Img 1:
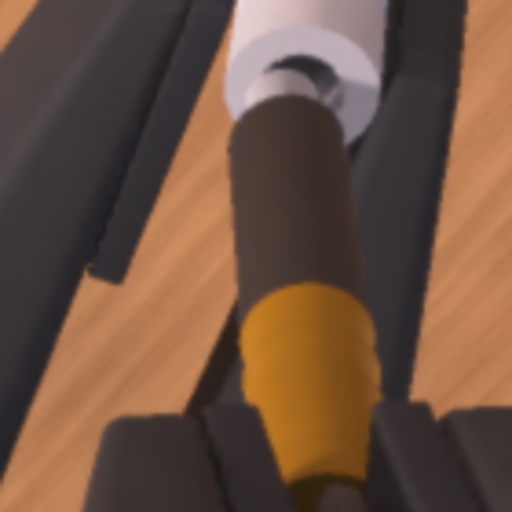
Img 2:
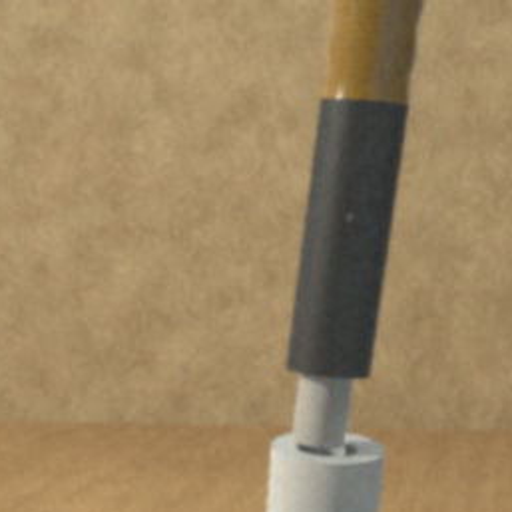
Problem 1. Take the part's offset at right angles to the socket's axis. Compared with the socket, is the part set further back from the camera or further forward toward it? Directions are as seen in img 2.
Further forward
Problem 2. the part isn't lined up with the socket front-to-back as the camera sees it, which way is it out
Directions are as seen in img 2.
forward, toward the camera
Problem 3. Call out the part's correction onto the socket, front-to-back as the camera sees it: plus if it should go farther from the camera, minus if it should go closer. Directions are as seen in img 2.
+0.7 mm
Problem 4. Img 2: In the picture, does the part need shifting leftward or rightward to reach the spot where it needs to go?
It needs shifting rightward.
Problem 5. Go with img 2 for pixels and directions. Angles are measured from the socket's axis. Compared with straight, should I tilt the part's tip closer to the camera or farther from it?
Farther from the camera.
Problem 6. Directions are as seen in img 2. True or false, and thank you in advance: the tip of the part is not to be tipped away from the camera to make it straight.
False
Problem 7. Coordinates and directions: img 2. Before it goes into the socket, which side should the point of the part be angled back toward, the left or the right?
It should be angled back toward the right.
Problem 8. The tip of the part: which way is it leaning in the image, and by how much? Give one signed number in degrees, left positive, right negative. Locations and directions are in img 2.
3.3°
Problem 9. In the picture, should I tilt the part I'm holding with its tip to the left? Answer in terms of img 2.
No
